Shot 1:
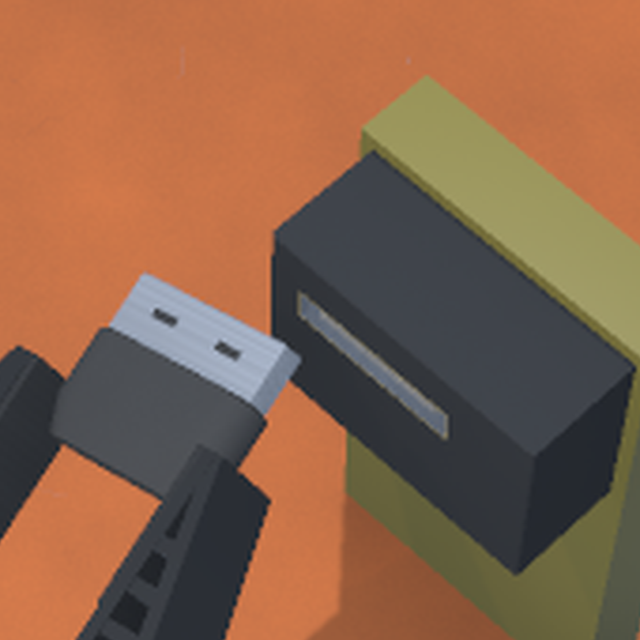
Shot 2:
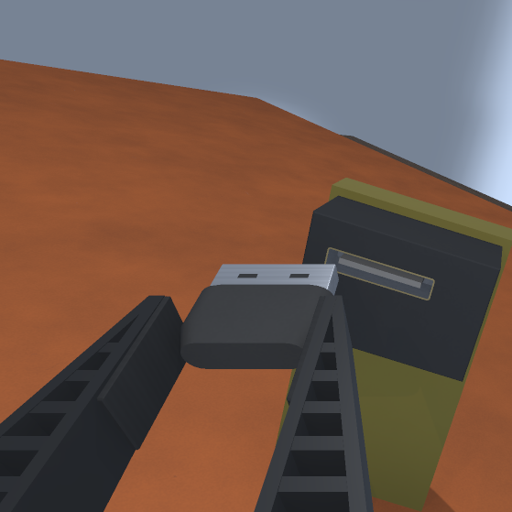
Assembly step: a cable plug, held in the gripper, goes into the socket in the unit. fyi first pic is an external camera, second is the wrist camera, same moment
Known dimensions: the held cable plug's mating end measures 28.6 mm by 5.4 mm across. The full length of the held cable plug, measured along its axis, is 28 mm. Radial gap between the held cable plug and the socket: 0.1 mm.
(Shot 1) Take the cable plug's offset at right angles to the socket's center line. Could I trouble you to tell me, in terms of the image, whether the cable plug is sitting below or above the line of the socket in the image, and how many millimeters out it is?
Above, 19.4 mm
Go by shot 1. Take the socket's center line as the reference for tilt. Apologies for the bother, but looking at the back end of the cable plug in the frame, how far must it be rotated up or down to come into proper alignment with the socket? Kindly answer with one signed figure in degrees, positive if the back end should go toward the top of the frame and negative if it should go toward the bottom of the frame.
+17°
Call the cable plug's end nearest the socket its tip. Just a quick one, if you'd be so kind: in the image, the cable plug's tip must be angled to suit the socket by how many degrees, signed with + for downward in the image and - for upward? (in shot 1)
+17°
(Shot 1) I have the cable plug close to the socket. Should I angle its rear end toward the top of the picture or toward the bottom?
Top
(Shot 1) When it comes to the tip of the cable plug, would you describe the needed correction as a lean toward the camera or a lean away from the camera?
Away
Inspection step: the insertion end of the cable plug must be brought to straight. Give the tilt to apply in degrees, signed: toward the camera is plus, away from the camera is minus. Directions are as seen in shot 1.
-13°
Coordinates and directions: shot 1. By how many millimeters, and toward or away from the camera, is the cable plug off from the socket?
13.1 mm away from the camera.
